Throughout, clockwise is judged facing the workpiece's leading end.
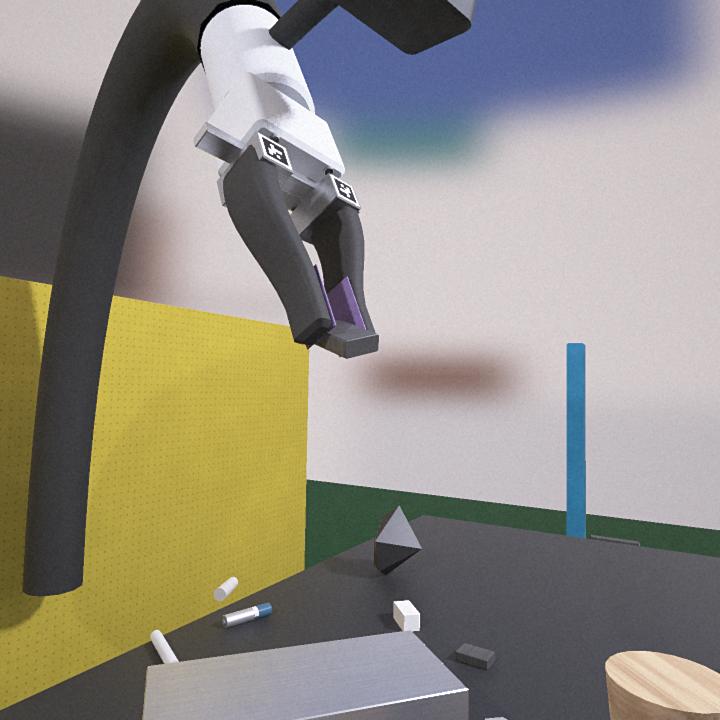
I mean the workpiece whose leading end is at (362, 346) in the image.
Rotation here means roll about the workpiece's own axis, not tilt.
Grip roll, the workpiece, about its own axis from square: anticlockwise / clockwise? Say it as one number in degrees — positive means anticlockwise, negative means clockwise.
23
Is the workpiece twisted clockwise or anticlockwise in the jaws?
anticlockwise
